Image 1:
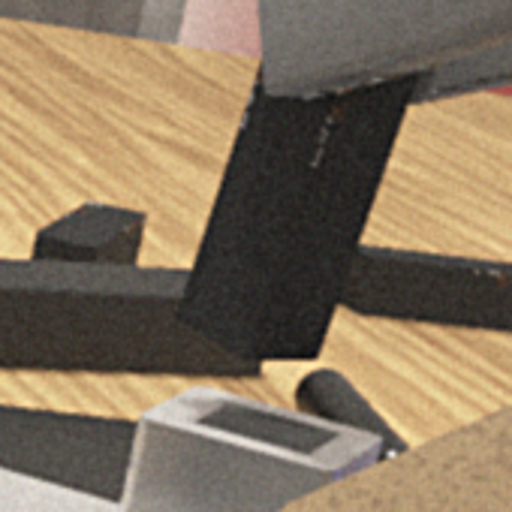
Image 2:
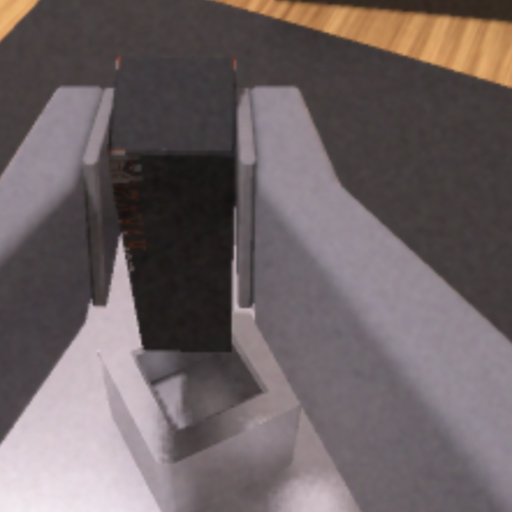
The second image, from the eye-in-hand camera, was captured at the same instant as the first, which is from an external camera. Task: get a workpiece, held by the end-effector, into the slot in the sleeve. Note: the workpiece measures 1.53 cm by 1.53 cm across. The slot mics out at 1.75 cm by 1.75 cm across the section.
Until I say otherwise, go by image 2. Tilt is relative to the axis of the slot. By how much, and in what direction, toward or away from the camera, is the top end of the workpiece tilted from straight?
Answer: 8° toward the camera

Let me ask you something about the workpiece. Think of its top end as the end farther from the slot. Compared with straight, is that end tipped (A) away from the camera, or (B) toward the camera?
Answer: B

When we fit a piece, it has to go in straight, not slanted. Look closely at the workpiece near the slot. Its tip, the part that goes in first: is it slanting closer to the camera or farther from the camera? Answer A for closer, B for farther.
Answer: B

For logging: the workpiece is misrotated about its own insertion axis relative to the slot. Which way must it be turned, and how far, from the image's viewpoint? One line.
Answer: counterclockwise 28 degrees

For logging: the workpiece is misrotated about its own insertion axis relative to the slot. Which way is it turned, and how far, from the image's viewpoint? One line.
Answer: clockwise 28 degrees

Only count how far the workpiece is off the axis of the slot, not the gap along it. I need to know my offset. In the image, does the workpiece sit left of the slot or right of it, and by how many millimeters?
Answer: Left of it, 1 mm

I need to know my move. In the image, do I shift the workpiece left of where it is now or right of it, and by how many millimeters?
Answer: Right of it, 1 mm

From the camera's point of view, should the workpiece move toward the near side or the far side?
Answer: Toward the near side.
